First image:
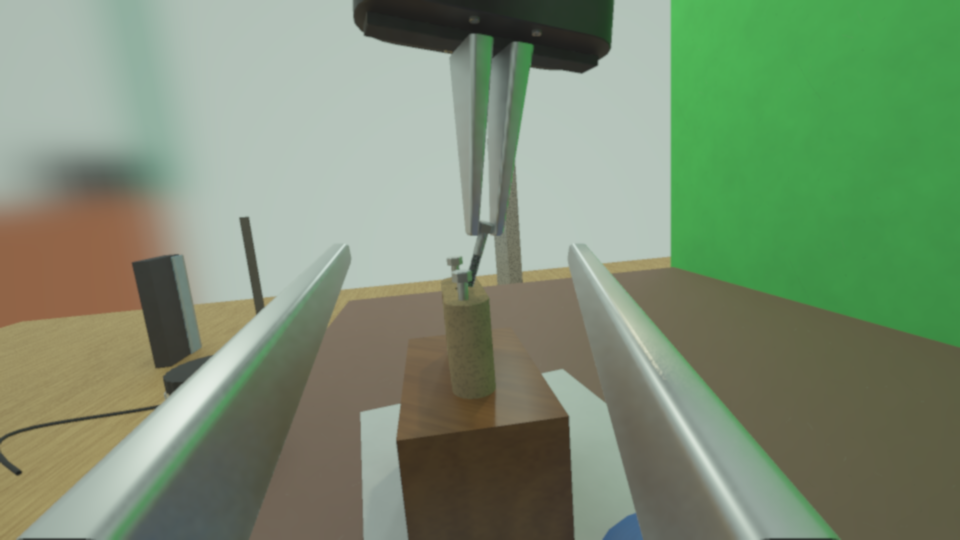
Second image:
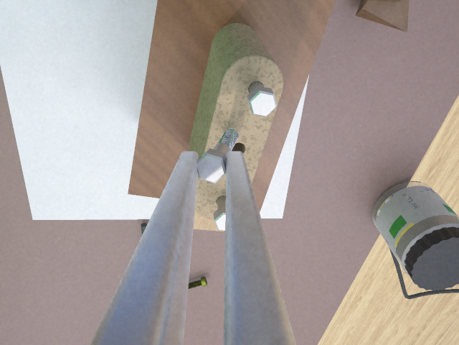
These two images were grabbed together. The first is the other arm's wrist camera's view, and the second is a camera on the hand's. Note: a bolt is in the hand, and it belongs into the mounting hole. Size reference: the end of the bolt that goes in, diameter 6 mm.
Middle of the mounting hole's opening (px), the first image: (459, 288)
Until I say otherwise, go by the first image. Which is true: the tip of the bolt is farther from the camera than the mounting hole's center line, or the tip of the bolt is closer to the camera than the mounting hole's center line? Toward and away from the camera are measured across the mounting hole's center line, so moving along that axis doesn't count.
Closer
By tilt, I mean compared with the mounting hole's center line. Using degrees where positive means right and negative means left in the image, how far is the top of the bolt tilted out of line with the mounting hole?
20°
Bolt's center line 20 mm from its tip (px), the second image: (222, 150)
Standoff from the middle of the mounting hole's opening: 2.6 mm
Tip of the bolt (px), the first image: (468, 285)
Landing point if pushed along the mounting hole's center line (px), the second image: (231, 132)
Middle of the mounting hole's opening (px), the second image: (238, 149)
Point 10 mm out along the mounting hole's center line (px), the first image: (458, 272)
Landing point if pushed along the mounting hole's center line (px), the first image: (469, 290)
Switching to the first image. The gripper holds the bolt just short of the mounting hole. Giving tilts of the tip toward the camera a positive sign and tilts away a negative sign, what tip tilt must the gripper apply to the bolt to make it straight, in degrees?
+5°
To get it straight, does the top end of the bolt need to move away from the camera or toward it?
Away
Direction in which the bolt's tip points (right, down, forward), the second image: [0.18, -0.36, 0.92]
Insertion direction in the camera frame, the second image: [-0.11, -0.53, 0.84]
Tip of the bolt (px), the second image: (231, 135)
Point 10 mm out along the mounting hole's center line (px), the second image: (241, 161)
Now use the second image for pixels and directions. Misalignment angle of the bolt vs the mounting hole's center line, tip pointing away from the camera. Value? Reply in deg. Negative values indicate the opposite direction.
15
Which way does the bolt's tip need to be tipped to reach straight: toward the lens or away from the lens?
Toward the lens, by 15°.
